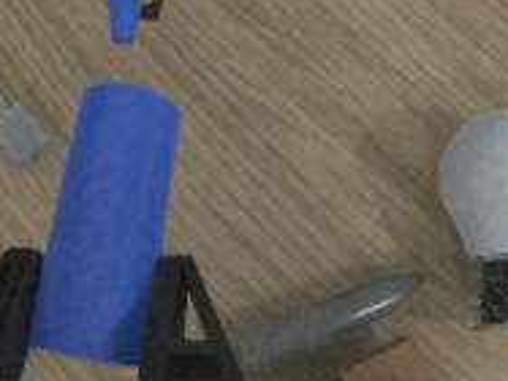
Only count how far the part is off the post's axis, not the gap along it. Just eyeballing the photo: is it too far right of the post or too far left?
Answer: It's too far right.
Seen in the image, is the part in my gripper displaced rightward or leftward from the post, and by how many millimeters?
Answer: Rightward, 2 mm
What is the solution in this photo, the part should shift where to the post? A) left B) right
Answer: A
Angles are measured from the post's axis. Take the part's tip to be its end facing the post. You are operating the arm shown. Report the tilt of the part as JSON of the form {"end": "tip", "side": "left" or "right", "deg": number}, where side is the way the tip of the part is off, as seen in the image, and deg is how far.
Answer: {"end": "tip", "side": "right", "deg": 9}
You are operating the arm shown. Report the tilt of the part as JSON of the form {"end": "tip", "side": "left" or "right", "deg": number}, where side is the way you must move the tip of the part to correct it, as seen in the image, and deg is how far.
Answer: {"end": "tip", "side": "left", "deg": 9}
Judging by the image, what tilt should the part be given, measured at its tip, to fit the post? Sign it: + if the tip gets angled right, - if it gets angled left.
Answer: -9°
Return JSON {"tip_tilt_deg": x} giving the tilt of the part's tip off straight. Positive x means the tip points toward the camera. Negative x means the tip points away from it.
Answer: {"tip_tilt_deg": -11}
